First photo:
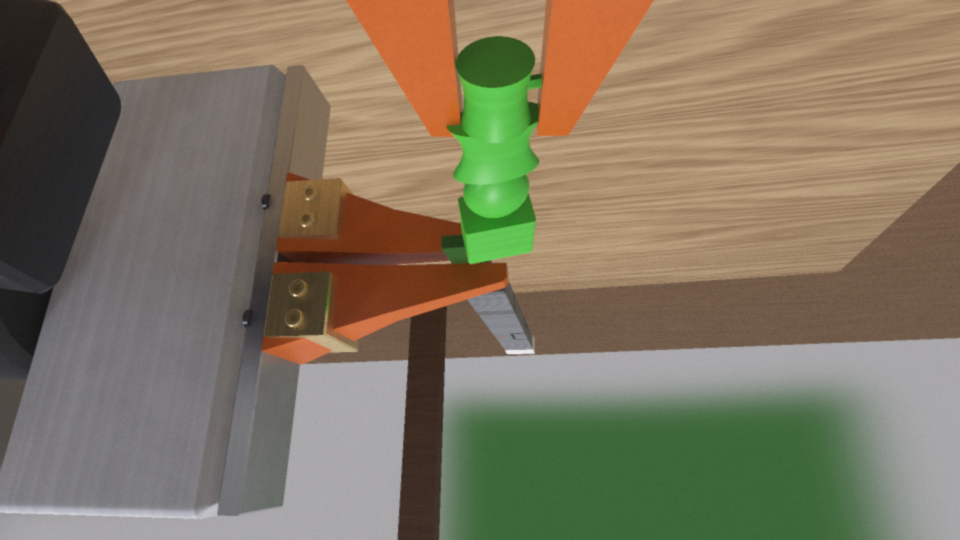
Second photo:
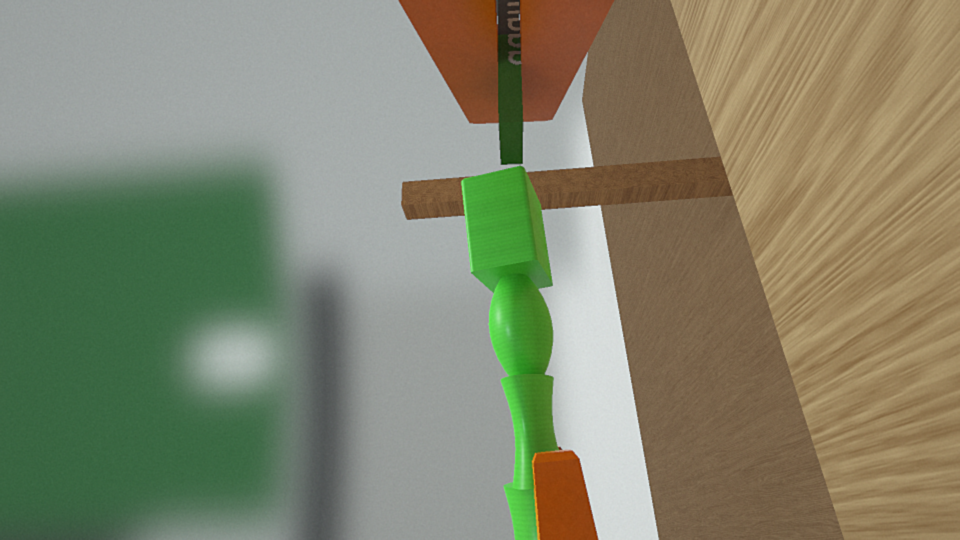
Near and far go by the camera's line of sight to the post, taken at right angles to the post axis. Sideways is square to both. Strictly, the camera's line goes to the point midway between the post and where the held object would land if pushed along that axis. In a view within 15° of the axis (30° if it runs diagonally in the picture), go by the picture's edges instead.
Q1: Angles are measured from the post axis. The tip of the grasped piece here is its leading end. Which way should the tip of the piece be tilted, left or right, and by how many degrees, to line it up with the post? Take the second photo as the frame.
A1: Right, 6 degrees
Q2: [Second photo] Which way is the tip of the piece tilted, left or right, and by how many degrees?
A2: Left, 6 degrees
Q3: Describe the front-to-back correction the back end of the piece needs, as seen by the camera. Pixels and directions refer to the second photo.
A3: Leaning toward the camera
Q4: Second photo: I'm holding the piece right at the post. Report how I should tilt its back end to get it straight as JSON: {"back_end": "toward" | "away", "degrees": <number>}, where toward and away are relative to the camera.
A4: {"back_end": "toward", "degrees": 9}
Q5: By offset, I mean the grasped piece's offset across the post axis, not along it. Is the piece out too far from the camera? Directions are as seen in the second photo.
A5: Yes
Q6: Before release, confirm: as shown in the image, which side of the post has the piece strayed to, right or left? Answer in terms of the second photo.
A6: Left
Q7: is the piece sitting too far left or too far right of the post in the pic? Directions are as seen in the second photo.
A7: too far left
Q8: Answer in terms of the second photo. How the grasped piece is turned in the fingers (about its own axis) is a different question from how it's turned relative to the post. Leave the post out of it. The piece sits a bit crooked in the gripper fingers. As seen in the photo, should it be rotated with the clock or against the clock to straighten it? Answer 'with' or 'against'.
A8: with
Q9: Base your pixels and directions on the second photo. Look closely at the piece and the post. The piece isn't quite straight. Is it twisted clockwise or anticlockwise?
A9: anticlockwise
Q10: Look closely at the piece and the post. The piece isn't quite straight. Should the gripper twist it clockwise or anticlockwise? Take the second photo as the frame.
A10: clockwise
